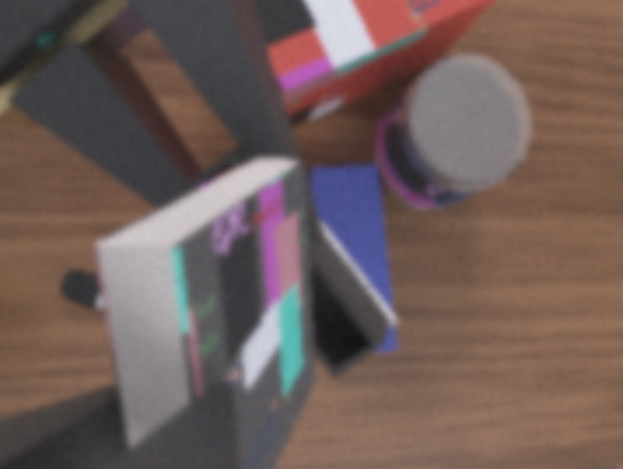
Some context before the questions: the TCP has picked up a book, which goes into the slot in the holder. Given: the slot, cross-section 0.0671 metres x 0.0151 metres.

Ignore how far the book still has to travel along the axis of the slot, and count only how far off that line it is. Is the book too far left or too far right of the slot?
right
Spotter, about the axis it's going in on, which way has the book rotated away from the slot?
Clockwise
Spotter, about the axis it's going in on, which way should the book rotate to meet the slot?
Counterclockwise
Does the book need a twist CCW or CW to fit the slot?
It needs a 37° twist CCW.
